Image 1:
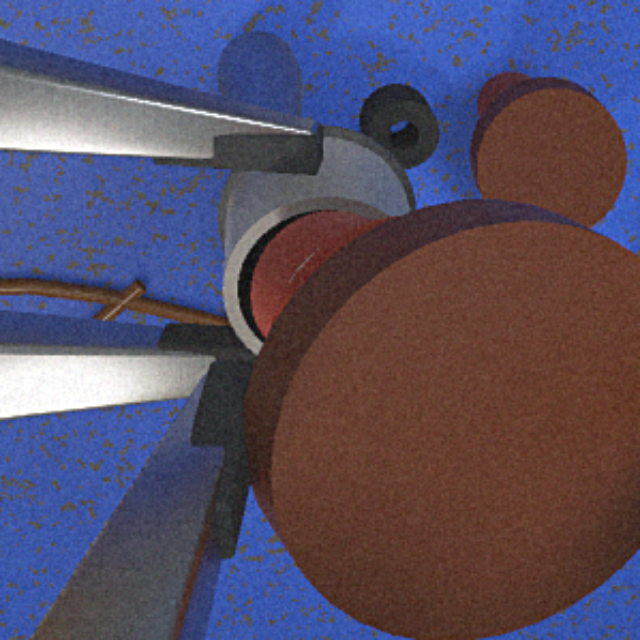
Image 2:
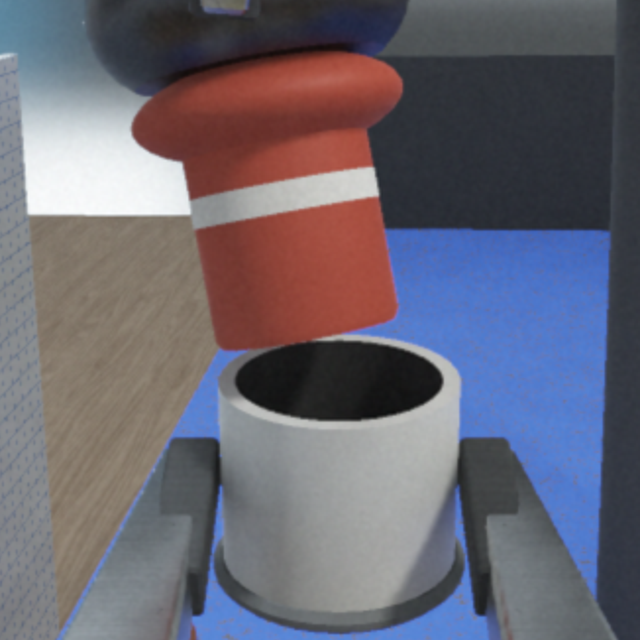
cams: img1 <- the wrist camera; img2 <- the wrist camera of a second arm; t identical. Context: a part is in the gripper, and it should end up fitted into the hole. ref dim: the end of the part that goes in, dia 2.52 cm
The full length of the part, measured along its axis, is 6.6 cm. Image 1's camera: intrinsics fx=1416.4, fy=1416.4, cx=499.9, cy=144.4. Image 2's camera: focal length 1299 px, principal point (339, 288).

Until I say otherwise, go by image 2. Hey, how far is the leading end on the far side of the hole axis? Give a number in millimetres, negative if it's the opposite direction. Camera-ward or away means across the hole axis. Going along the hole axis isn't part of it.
-0.3
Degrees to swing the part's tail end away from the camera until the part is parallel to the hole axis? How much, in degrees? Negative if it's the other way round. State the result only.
-16
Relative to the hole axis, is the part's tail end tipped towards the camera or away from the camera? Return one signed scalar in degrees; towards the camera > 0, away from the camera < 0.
-16
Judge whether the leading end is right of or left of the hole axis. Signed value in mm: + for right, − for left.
-4.1
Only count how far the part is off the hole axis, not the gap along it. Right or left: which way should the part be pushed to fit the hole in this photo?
It should be pushed to the right.
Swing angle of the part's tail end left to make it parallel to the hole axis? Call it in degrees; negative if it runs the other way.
-10
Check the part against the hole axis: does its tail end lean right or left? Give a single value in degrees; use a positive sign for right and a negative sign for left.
-10
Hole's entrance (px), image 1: (325, 288)
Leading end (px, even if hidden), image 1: (325, 285)
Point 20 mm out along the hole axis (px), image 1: (331, 349)
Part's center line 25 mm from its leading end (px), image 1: (380, 332)
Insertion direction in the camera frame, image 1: [-0.16, -0.37, 0.91]
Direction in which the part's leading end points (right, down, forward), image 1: [-0.43, -0.18, 0.88]
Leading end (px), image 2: (308, 333)
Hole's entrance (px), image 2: (339, 377)
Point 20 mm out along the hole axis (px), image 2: (339, 238)
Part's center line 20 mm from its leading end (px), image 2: (281, 187)
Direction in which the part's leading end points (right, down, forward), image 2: [0.18, 0.98, 0.05]
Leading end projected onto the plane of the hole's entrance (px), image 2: (309, 379)
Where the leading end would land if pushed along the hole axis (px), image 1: (323, 266)
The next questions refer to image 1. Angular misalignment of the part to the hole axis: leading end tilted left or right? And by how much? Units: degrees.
17 deg left
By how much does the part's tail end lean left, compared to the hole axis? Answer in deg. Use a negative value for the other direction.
-17
